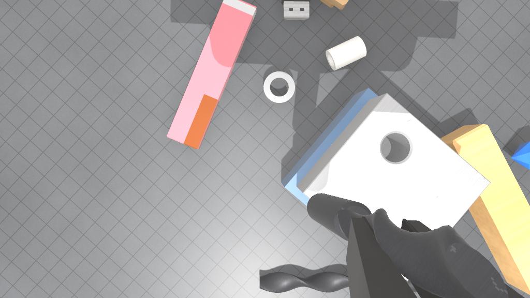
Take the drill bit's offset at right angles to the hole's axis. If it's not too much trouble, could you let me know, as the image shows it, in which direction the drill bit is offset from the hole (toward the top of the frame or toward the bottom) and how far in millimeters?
Toward the bottom of the frame, 33 mm
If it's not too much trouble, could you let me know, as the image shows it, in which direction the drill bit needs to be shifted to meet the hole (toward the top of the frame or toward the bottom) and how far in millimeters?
Toward the top of the frame, 33 mm
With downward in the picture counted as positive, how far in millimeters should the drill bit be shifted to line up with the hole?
-33 mm
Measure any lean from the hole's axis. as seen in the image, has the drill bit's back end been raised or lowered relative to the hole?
it's been raised.
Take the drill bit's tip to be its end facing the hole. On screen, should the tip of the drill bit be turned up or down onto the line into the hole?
up
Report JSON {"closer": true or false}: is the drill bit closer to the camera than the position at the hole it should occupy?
{"closer": true}
